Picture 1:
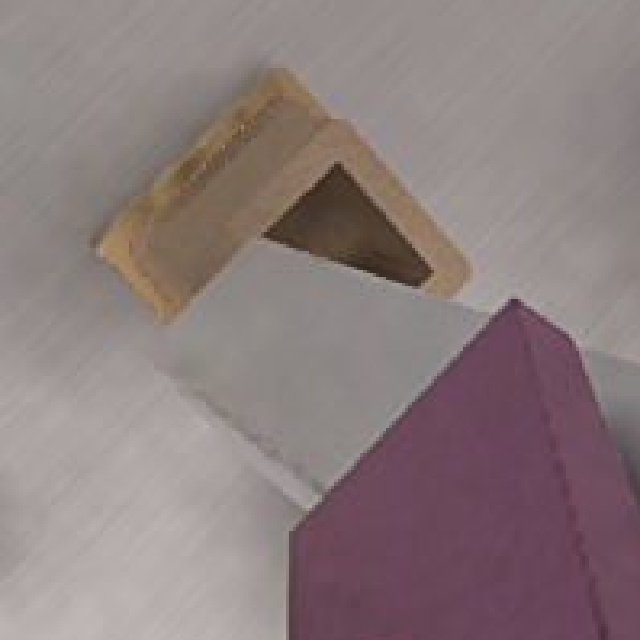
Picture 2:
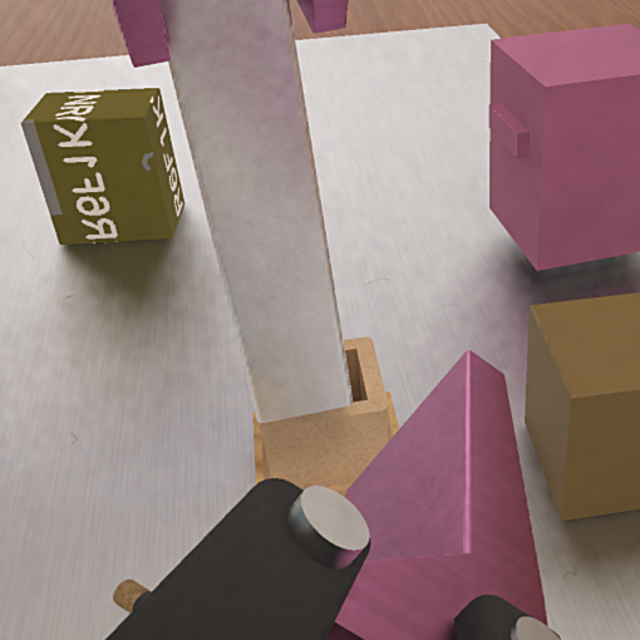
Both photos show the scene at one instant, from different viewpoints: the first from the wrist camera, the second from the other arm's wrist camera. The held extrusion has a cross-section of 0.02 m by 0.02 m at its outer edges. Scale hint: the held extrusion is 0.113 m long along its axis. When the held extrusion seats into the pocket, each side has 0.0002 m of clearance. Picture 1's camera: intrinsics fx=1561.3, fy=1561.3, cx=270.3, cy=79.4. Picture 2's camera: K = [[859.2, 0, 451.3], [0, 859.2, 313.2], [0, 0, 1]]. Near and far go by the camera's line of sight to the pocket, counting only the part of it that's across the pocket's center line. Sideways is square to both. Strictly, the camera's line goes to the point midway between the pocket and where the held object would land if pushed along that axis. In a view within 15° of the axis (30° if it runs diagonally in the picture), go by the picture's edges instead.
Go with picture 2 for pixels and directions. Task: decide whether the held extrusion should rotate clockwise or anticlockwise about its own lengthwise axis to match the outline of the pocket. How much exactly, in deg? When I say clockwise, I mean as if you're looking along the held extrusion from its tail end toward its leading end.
Clockwise, 1°
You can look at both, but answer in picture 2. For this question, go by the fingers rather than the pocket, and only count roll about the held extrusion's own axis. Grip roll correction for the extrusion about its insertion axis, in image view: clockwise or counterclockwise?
counterclockwise
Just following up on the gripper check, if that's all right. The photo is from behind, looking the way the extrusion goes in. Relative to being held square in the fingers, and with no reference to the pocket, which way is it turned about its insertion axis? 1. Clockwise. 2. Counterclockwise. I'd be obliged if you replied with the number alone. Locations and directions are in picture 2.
1
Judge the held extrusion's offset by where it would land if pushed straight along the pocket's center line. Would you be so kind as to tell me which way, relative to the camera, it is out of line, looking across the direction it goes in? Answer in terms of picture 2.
Toward the camera
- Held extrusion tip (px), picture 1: (255, 349)
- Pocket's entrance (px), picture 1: (332, 271)
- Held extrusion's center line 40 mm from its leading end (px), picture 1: (374, 418)
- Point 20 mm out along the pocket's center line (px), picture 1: (393, 295)
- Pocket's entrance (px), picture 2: (319, 379)
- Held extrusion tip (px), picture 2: (301, 384)
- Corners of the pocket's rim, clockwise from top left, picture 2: (274, 360), (356, 348), (367, 399), (279, 413)
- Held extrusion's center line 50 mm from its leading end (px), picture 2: (258, 174)
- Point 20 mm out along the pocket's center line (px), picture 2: (310, 310)
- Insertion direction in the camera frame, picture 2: [0.02, 0.82, 0.57]
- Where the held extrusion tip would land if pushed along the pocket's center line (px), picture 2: (307, 424)
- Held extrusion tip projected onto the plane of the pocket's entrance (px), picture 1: (228, 332)
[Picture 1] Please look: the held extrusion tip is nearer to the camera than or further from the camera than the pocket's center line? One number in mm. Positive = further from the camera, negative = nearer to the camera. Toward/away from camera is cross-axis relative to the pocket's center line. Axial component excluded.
-9.2
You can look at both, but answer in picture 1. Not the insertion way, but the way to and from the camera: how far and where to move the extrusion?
9.2 mm farther from the camera
